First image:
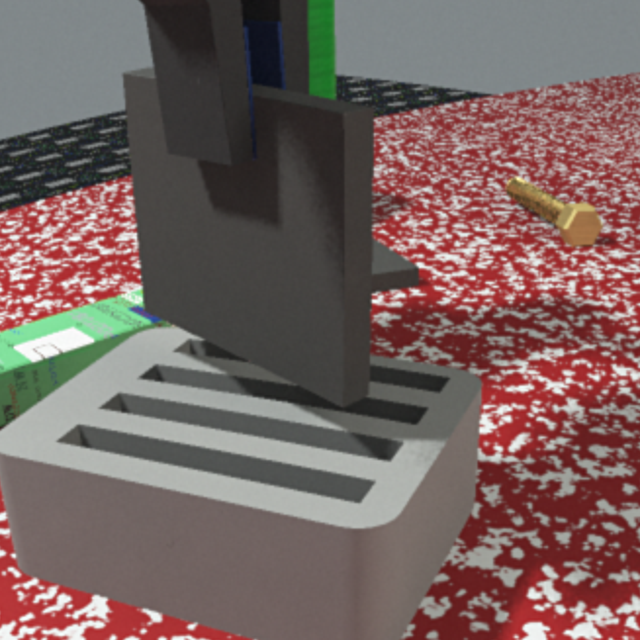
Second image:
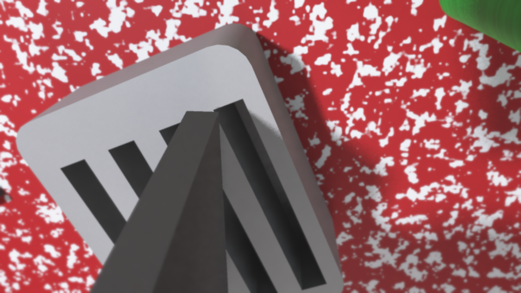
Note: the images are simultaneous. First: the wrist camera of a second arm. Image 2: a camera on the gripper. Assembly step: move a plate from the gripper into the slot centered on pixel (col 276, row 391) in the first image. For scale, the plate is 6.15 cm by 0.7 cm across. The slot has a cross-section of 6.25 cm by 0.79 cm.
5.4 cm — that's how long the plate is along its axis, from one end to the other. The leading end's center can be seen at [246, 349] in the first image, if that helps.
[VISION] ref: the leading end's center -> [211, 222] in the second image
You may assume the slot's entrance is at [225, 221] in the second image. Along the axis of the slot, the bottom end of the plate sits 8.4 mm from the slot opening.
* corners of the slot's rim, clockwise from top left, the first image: [137, 378], [155, 364], [429, 407], [416, 425]
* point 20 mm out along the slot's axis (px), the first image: [271, 299]
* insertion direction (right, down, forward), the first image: [0.09, 0.83, 0.55]
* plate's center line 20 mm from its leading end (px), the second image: [194, 285]
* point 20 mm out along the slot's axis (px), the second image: [214, 274]
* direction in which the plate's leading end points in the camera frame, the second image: [0.06, -0.49, 0.87]
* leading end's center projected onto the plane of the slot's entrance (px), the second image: [216, 203]
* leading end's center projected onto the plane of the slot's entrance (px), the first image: [249, 386]

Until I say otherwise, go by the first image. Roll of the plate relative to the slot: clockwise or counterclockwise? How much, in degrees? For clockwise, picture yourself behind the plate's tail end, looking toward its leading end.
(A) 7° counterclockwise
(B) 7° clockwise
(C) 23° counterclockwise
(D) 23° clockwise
D

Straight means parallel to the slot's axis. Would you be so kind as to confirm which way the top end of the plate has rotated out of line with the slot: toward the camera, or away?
Toward

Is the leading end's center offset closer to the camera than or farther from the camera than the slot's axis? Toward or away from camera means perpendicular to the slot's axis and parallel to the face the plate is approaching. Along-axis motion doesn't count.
farther

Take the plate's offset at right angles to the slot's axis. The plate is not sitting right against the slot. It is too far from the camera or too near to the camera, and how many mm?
Too far from the camera, by 3.1 mm.

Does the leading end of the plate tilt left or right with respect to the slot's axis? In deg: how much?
left, 2°
